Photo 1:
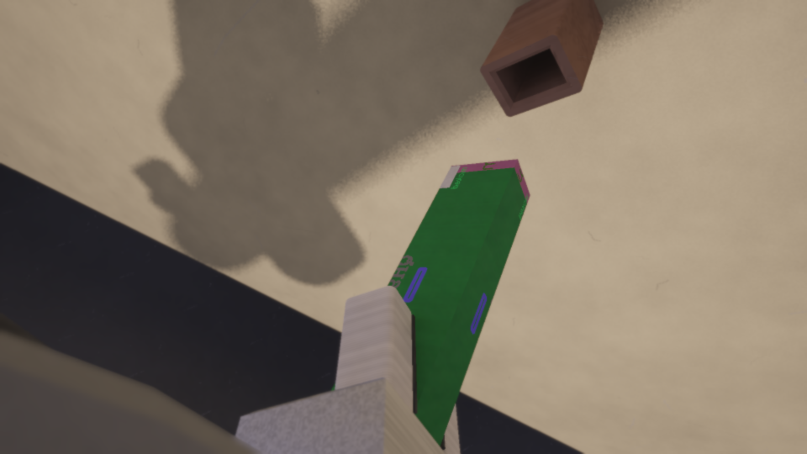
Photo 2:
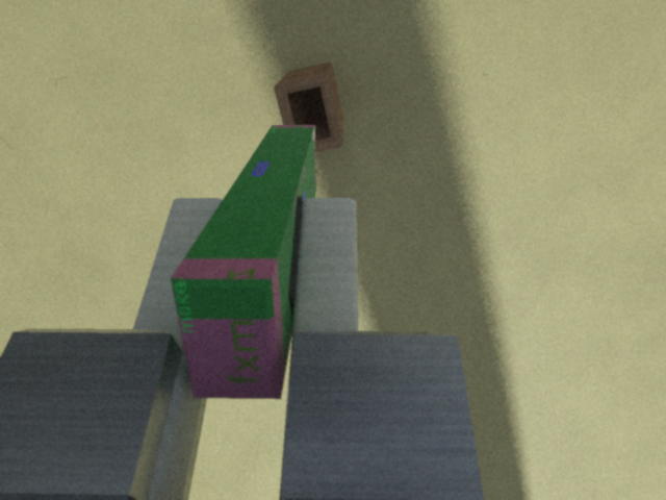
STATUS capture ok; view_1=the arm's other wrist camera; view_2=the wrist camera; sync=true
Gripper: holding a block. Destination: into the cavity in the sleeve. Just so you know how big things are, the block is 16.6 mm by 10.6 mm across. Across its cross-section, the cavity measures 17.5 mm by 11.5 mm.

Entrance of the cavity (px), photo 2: x=309, y=116
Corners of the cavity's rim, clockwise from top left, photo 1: x=494, y=74, x=548, y=50, x=566, y=84, x=512, y=105
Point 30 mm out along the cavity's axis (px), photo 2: x=301, y=137
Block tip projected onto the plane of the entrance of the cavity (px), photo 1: x=535, y=79
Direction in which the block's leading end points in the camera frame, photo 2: [0.02, -0.45, 0.89]

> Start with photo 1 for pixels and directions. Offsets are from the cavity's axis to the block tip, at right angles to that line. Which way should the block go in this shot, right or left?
It should go left.

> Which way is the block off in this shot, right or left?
It's off to the right.
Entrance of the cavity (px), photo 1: x=529, y=79
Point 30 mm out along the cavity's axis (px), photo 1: x=501, y=140
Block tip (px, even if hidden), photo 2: x=295, y=157
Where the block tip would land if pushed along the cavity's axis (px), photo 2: x=307, y=121
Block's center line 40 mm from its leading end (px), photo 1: x=430, y=314
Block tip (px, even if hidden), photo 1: x=491, y=178

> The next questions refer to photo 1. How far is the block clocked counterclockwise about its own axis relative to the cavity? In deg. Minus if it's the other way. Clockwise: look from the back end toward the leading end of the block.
-12
